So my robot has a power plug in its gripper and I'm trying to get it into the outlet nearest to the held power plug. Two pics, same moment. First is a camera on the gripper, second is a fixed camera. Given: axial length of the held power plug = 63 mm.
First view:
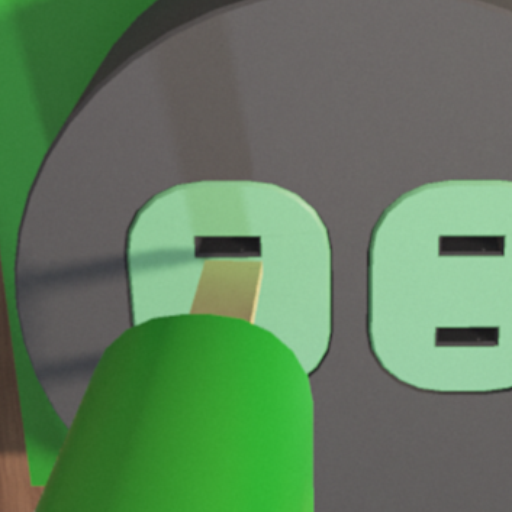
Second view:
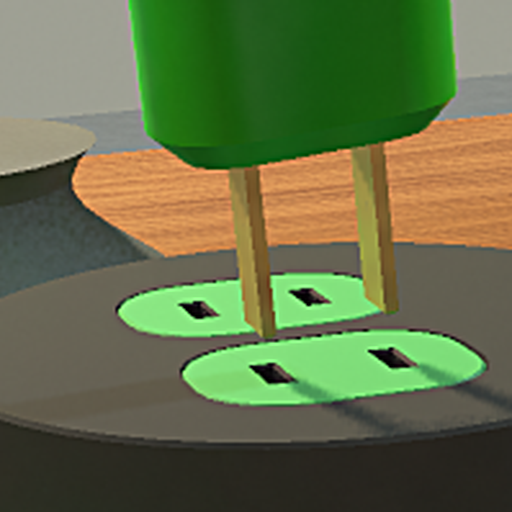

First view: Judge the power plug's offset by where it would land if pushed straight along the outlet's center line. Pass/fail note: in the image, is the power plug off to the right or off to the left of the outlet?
Off to the right

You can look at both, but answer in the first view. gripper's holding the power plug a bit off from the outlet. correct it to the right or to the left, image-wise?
to the left

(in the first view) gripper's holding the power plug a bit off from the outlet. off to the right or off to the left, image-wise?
to the right

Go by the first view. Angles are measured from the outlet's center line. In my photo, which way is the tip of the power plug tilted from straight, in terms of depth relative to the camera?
Away from the camera

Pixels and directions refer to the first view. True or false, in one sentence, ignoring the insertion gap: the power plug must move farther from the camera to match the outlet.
True, it must move farther from the camera.

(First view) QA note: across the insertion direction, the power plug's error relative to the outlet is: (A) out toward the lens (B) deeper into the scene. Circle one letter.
A

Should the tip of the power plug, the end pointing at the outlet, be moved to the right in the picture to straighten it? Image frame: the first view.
No

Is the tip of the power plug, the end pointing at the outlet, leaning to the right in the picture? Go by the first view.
Yes

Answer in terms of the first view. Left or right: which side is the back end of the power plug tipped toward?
Left
